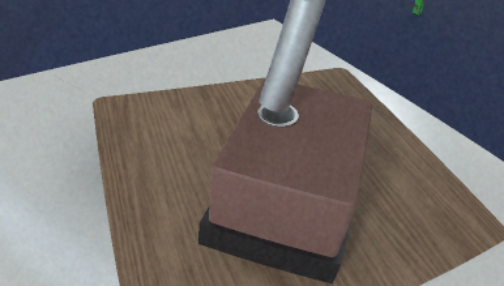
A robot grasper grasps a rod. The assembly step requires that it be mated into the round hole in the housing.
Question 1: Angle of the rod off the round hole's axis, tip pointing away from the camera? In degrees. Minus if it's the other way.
-7.4

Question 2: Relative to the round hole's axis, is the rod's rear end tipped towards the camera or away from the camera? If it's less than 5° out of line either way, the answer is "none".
Away

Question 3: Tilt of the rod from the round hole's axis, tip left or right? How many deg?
Left, 10.0°

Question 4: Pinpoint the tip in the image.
(273, 104)

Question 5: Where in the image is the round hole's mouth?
(278, 112)

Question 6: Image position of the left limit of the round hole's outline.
(261, 110)

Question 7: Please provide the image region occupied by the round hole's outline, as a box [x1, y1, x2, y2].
[261, 103, 295, 123]

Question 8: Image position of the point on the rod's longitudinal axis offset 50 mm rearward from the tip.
(297, 32)

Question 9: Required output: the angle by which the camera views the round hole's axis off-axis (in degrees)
55.2°

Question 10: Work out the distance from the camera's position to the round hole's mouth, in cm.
28.8 cm

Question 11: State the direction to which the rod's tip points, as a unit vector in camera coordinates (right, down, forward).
[-0.23, 0.90, 0.36]

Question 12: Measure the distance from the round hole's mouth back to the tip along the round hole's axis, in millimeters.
6 mm

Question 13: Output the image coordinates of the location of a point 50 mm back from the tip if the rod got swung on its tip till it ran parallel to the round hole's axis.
(283, 33)

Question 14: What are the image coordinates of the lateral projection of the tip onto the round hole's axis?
(279, 105)

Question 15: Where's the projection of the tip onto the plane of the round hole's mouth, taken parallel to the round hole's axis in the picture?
(272, 111)
